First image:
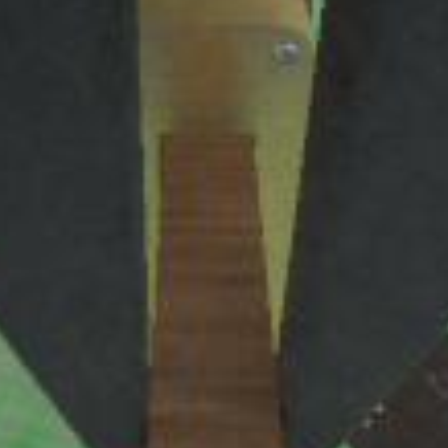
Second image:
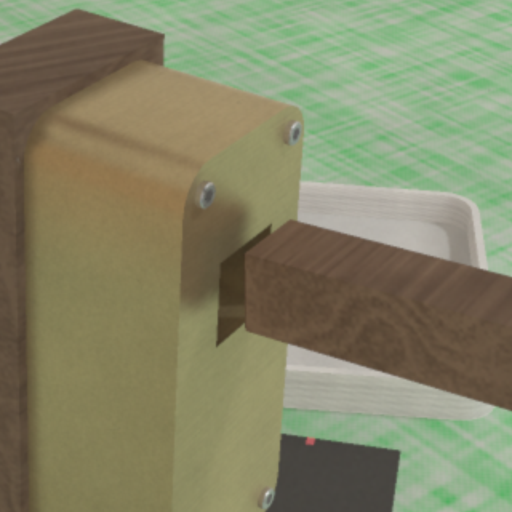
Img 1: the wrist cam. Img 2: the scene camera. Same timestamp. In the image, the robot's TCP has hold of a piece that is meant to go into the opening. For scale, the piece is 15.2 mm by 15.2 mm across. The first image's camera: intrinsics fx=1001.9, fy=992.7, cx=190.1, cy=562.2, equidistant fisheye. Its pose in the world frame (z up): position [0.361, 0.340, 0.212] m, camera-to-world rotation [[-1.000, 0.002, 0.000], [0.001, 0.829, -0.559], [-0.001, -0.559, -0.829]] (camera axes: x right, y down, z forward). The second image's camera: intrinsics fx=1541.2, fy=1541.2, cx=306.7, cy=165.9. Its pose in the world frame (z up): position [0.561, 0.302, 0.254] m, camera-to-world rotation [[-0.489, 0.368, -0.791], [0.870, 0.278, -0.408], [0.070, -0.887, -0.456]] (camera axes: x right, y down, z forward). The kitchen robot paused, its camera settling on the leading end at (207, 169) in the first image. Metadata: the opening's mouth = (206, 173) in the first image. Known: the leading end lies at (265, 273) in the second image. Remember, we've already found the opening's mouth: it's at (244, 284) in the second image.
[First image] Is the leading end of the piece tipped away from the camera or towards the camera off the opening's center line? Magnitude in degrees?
5° away

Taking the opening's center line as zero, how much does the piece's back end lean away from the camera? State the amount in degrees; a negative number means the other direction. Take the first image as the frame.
-5

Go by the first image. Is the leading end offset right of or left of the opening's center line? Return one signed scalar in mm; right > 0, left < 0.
0.2

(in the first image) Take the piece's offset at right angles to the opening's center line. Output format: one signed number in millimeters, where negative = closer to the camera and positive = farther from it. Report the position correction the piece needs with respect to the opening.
3.7

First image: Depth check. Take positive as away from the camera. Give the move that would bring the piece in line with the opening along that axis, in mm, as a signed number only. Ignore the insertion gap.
+3.7

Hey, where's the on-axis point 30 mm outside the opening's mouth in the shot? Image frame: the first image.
(209, 276)

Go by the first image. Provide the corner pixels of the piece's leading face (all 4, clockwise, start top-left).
(167, 134), (249, 135), (245, 203), (167, 202)

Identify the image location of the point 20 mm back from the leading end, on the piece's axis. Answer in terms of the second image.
(366, 302)

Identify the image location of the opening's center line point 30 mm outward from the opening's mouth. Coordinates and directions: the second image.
(395, 339)

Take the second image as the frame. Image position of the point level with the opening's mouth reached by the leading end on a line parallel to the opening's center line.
(245, 266)

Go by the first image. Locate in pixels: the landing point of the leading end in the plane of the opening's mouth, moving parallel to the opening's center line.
(207, 157)

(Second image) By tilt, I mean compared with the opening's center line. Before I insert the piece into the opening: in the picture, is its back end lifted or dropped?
Lifted

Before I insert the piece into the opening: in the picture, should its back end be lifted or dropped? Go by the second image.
Dropped
